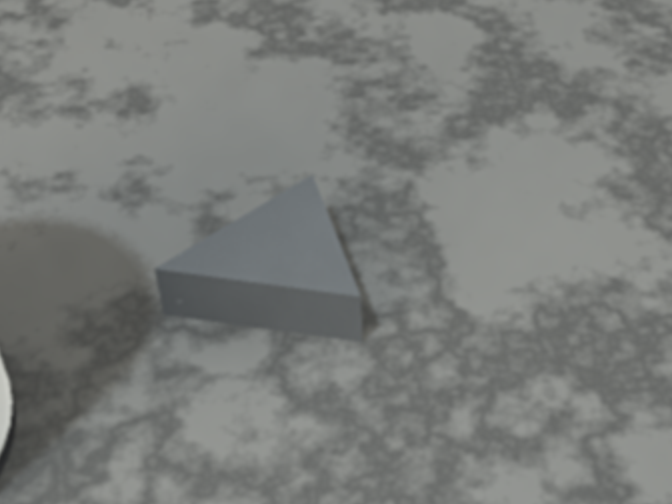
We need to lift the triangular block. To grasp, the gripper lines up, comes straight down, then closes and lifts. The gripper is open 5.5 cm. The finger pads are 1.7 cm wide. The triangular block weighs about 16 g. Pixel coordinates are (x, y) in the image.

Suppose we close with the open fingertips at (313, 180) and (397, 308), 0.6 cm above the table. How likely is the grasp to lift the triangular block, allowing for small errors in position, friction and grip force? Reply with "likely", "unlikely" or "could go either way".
could go either way
